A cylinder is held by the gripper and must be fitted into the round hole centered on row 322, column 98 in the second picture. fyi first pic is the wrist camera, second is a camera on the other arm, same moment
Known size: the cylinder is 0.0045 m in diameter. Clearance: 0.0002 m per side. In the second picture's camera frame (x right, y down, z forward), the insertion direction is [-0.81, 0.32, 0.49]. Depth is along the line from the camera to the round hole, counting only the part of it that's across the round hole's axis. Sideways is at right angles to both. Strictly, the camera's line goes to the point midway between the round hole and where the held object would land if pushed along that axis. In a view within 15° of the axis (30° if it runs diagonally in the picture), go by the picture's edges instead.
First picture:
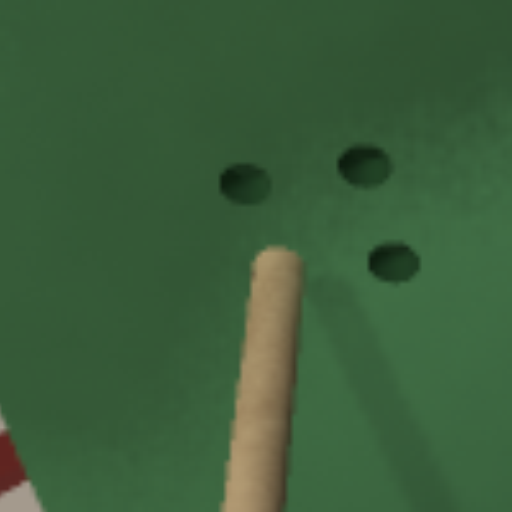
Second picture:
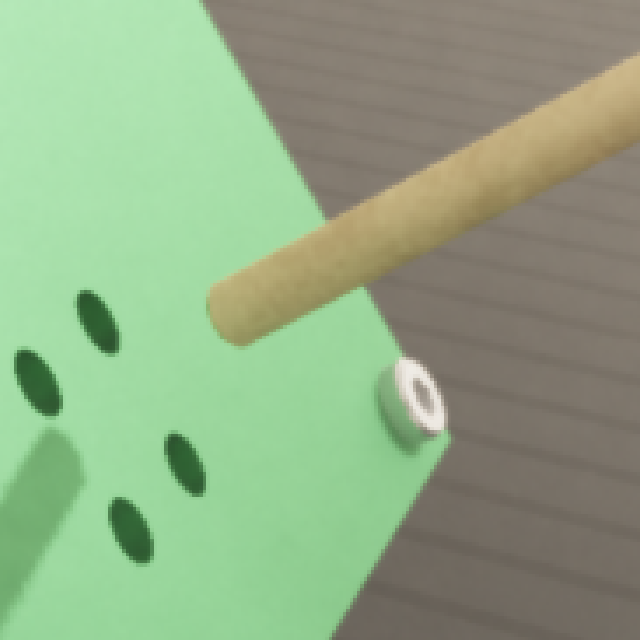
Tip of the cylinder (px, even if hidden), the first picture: (280, 263)
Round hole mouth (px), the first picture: (245, 184)
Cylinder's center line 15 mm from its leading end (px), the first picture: (267, 381)
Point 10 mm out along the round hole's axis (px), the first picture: (235, 252)
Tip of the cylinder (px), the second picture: (221, 320)
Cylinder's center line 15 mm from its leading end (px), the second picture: (416, 216)
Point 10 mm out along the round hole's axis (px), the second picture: (218, 257)
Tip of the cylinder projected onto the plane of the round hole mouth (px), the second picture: (111, 378)
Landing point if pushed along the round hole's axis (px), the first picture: (286, 201)
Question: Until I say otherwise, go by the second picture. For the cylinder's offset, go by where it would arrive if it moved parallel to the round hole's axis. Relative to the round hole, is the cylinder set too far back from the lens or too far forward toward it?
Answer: Too far forward toward the lens, 2.1 mm.
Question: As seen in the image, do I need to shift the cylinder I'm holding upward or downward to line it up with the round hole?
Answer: upward
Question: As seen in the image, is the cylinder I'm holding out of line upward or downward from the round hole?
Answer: downward
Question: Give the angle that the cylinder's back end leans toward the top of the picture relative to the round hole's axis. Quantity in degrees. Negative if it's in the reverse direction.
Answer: 0
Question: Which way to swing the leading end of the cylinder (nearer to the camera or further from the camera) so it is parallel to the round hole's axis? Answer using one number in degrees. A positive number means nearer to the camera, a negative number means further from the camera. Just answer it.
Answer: 0
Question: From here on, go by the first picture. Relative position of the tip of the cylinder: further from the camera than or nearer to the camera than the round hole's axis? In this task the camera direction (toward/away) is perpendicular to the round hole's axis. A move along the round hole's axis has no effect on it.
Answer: Further
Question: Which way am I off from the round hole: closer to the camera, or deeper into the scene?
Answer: Deeper into the scene.
